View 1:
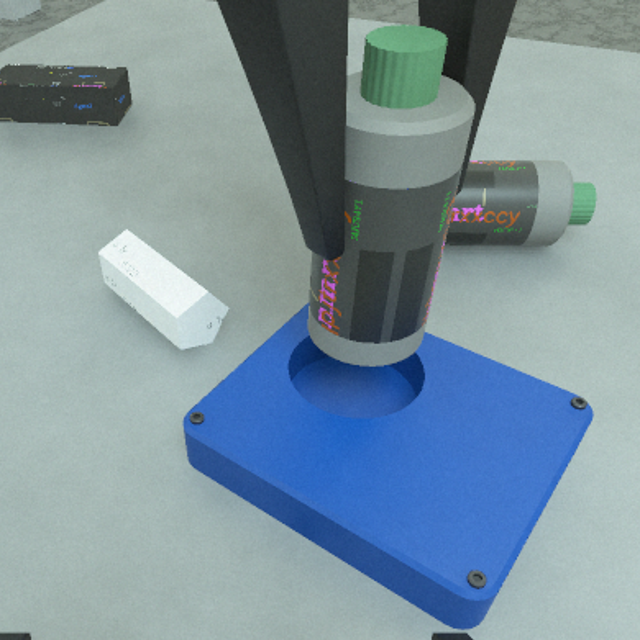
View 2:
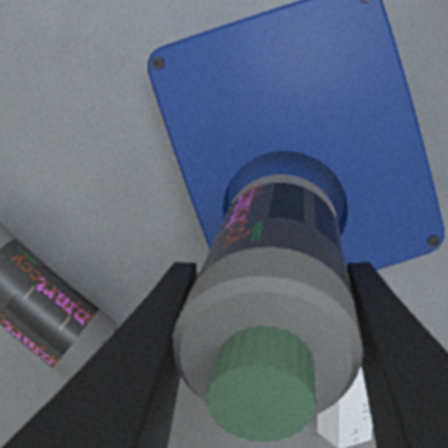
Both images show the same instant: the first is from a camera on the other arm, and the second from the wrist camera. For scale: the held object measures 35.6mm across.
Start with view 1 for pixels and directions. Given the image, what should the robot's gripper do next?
It's lined up and straight, so push it straight in.
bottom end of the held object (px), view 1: (364, 331)
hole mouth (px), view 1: (355, 368)
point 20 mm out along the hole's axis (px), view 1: (362, 322)
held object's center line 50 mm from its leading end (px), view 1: (385, 186)
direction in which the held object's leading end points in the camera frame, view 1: [0.04, 0.69, 0.72]
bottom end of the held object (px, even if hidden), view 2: (281, 225)
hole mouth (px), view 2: (285, 212)
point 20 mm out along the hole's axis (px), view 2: (282, 232)
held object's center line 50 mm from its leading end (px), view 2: (272, 302)
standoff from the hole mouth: 16.4 mm
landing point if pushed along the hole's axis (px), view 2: (283, 209)
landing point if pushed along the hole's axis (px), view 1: (359, 369)
